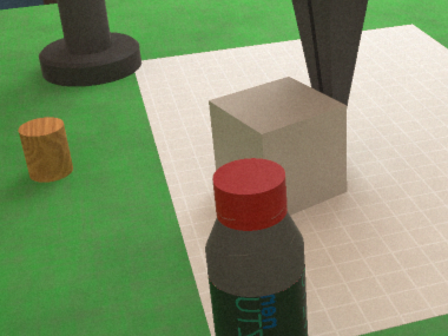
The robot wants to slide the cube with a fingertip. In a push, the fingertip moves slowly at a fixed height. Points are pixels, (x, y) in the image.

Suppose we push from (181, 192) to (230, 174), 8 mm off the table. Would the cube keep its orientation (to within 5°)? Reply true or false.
false
